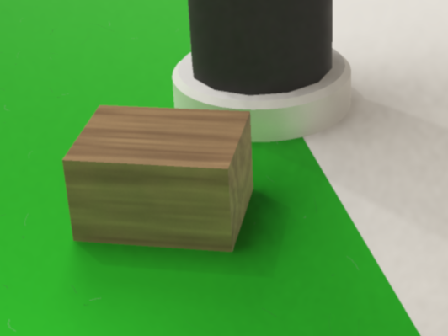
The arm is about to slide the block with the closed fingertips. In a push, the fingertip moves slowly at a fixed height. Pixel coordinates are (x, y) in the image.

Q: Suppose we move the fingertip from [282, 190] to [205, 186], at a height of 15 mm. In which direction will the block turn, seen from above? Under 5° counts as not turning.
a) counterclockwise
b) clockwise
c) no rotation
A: c
